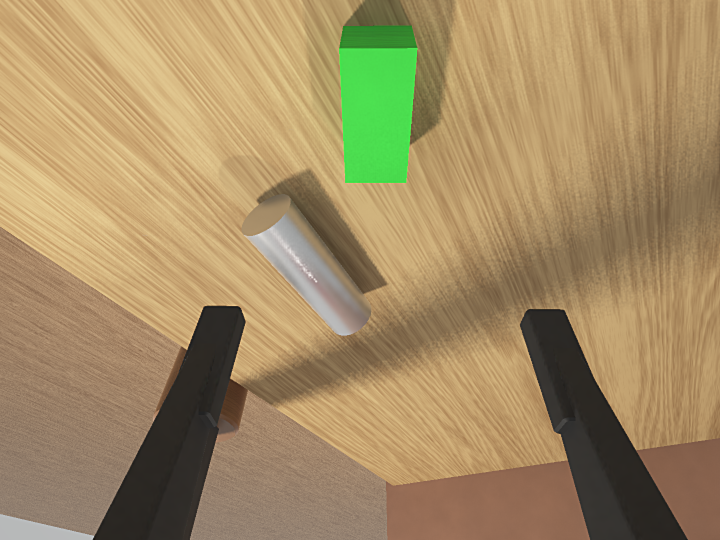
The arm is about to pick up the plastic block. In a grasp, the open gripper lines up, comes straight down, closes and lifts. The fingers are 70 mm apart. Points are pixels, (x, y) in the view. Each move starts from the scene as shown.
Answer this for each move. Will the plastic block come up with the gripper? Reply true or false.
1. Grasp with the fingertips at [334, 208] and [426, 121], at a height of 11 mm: false
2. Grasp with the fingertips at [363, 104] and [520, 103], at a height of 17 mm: false
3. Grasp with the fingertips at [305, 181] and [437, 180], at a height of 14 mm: false
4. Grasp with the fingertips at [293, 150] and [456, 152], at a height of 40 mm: false
